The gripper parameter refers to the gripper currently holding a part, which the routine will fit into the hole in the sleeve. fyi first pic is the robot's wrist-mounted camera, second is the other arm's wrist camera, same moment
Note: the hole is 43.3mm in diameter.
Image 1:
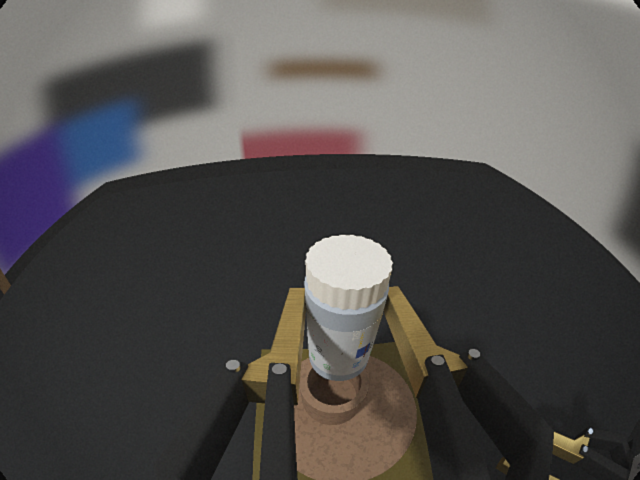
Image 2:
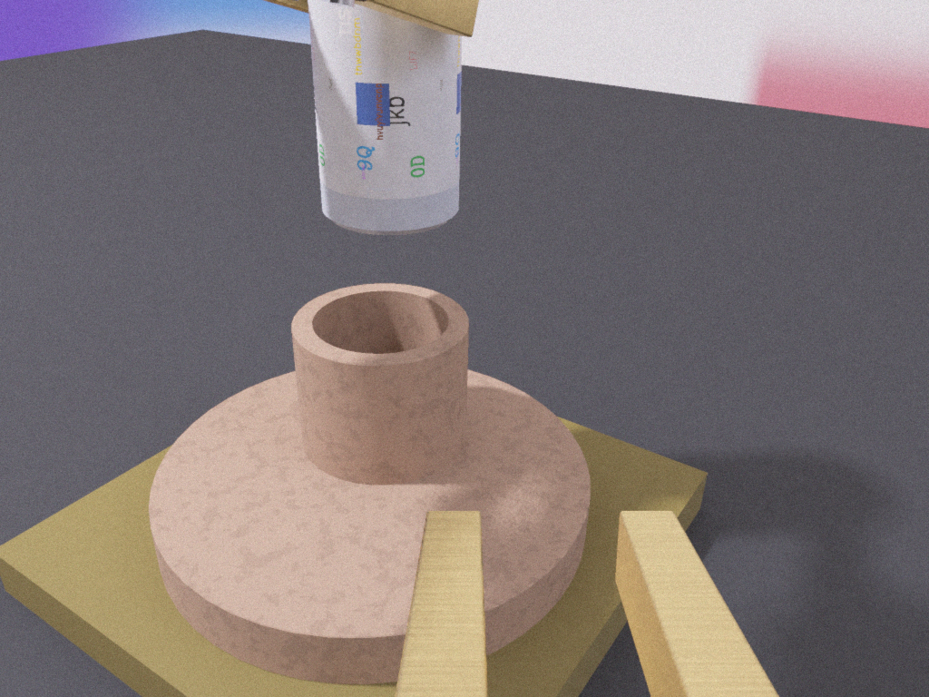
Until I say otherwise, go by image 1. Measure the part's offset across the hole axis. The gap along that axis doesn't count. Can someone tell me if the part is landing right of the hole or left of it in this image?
It's landing right of it.

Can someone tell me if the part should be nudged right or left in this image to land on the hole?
It should be nudged left.

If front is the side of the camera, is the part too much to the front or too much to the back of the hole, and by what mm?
Too much to the back, 4 mm.

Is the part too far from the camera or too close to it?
Too far from the camera, by 4 mm.

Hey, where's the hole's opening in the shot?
(334, 380)

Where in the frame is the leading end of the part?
(338, 356)

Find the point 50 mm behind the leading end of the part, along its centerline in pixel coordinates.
(343, 311)

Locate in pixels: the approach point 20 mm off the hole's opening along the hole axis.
(335, 370)

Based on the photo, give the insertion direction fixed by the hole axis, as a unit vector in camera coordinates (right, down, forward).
[0.00, 0.83, 0.56]

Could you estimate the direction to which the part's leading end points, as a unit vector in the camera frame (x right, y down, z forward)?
[0.00, 0.83, 0.56]

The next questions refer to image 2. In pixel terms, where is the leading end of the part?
(391, 212)

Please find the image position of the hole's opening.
(381, 320)

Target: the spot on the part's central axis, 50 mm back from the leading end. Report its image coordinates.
(386, 36)

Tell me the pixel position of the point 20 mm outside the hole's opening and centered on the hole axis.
(379, 262)

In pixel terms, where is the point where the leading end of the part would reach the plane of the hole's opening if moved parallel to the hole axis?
(393, 316)

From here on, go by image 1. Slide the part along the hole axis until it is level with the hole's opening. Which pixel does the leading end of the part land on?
(336, 376)
